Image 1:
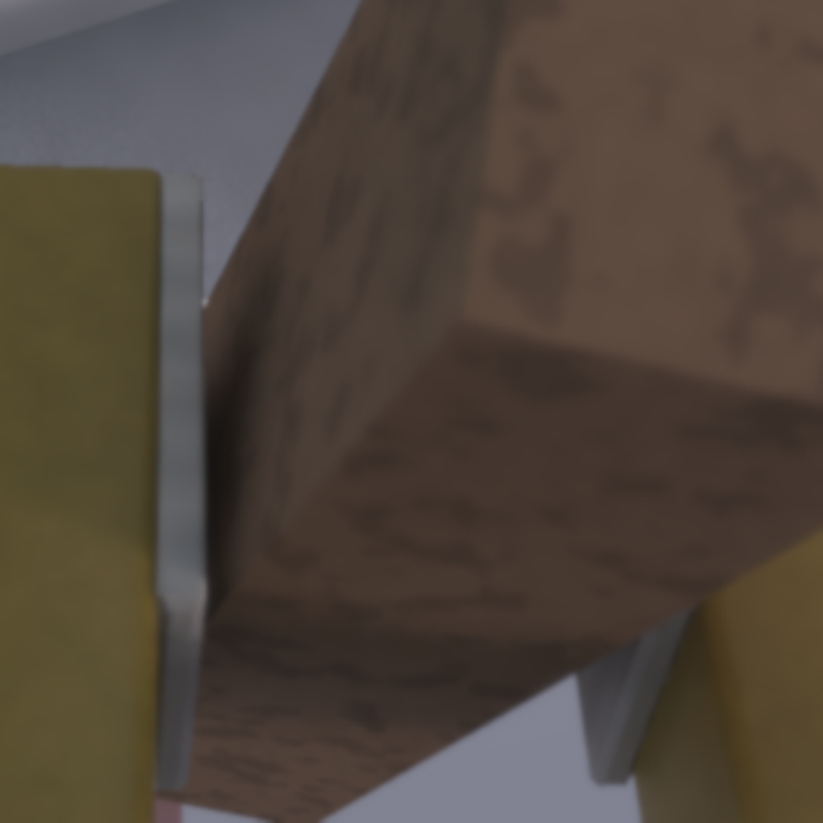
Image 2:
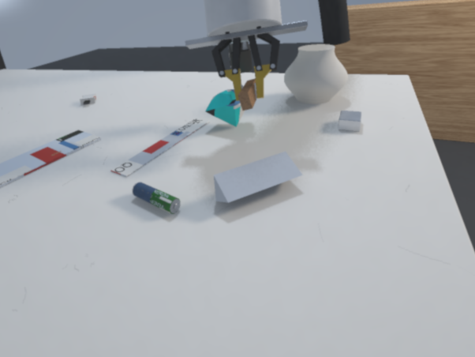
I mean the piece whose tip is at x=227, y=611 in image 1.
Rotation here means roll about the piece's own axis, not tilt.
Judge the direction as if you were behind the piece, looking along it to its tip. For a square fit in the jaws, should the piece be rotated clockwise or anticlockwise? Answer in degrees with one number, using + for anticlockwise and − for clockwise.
10
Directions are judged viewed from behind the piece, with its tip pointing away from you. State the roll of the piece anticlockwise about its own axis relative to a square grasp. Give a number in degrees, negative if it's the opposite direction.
-10
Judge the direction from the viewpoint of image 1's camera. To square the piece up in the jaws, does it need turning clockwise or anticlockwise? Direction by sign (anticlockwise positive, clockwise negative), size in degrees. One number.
10
